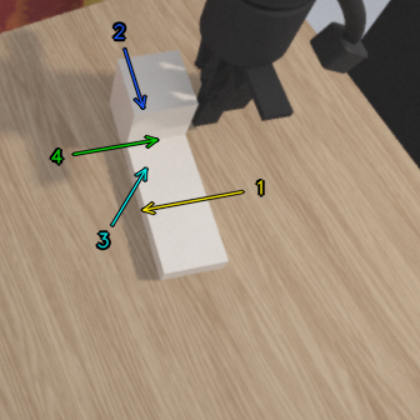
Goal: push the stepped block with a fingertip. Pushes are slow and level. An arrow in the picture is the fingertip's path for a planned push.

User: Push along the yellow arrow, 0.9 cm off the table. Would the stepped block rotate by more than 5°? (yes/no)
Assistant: yes
